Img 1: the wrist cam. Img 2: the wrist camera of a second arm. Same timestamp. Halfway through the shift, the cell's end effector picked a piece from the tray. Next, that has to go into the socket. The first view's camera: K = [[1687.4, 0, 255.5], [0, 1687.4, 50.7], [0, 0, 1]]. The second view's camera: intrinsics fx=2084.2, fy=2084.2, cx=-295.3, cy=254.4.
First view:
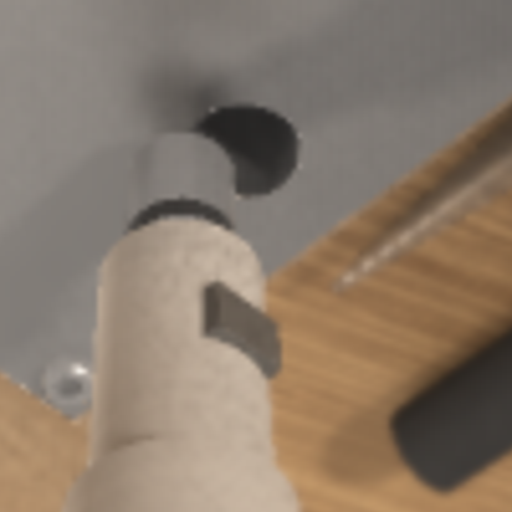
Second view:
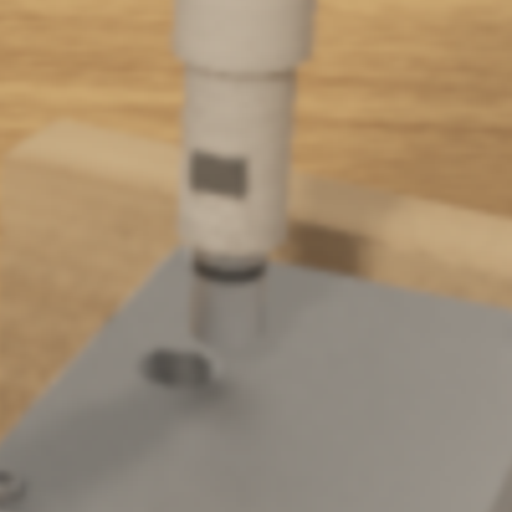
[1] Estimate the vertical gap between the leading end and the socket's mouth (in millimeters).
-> 4
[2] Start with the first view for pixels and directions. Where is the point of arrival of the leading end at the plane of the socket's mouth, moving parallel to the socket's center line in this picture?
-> (183, 136)
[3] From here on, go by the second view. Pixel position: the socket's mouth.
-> (177, 367)
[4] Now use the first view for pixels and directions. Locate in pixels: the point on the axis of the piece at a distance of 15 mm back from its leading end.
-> (181, 314)
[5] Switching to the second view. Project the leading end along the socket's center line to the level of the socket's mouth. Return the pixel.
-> (222, 368)
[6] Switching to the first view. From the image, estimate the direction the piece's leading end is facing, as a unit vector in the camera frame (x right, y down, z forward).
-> [-0.04, -0.56, 0.83]
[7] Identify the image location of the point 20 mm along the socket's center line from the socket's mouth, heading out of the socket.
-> (241, 341)
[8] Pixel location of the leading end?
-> (181, 172)
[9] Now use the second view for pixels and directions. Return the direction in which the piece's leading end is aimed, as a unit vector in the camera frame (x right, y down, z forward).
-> [0.06, 0.90, 0.43]
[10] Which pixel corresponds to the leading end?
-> (225, 332)
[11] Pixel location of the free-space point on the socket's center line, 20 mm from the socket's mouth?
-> (190, 195)
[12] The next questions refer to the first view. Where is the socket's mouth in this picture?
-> (242, 152)
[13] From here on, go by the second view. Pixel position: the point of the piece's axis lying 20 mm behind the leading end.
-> (235, 159)
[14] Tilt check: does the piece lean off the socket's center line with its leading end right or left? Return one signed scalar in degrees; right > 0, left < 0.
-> 1.5
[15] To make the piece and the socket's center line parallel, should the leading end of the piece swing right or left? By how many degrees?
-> 1.5 degrees left
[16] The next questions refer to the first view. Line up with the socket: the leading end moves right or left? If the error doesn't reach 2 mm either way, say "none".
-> right
